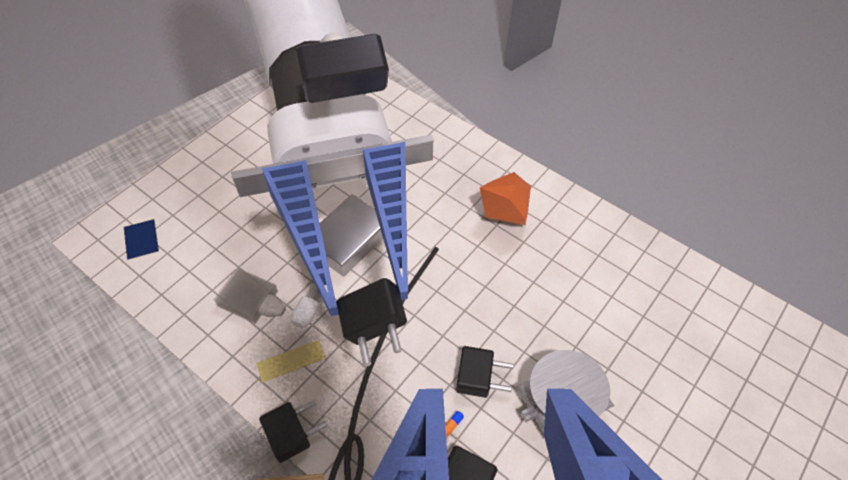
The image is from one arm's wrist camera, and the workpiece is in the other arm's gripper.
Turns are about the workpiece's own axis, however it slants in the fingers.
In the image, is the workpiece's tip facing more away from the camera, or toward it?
Toward

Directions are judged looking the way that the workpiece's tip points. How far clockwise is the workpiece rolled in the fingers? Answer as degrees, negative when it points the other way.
24

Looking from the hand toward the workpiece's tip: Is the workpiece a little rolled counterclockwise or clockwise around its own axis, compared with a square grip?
Clockwise
